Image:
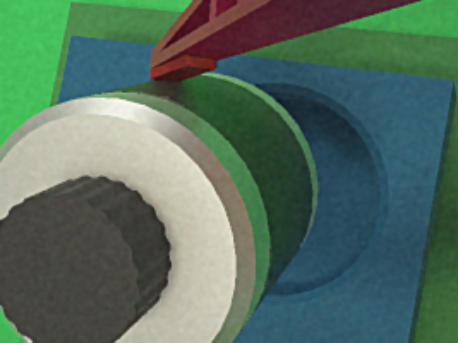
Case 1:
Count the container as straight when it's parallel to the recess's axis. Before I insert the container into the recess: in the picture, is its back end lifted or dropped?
Dropped

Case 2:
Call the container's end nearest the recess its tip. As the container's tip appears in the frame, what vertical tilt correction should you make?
Tip tilted down

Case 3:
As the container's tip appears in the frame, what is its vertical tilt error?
Tip tilted up

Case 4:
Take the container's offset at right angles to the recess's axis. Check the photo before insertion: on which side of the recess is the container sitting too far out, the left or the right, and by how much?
The left, 1.9 mm

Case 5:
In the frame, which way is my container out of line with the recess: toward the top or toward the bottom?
bottom
